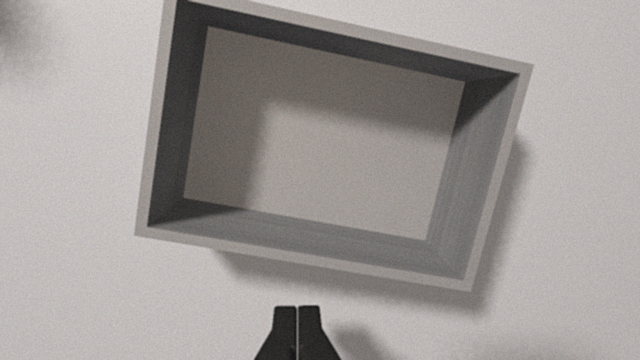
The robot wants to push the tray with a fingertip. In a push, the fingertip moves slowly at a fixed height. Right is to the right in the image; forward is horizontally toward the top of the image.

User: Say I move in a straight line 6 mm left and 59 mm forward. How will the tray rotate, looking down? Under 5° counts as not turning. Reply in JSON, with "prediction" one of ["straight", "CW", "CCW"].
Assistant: {"prediction": "CW"}
